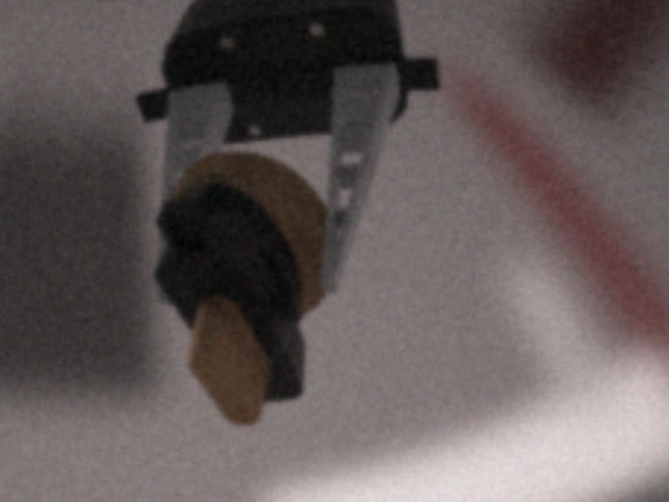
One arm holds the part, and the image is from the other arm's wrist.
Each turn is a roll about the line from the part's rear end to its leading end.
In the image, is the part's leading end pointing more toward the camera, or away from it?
toward

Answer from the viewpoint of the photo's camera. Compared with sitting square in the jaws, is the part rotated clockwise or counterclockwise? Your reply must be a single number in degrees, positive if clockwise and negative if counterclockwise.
-7.9

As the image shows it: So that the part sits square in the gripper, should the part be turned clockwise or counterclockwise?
clockwise

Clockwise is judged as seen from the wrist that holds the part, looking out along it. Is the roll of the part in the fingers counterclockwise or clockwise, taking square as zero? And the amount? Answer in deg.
clockwise, 7.9°
